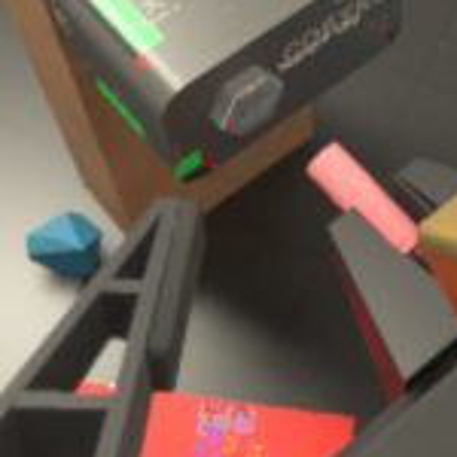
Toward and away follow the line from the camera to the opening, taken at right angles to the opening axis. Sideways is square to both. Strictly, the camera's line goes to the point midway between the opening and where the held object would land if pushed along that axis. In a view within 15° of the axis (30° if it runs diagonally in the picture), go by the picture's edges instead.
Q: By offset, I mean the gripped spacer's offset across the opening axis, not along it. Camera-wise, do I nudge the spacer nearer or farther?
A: nearer
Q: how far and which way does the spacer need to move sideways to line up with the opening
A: 3.7 mm left
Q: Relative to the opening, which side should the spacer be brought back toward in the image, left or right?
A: Left
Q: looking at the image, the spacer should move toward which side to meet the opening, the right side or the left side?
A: the left side
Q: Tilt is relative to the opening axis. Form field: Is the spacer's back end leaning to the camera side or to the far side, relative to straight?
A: The back end leans 18° to the far side.
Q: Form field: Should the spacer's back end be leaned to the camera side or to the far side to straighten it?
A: The back end should be leaned 18° to the camera side.
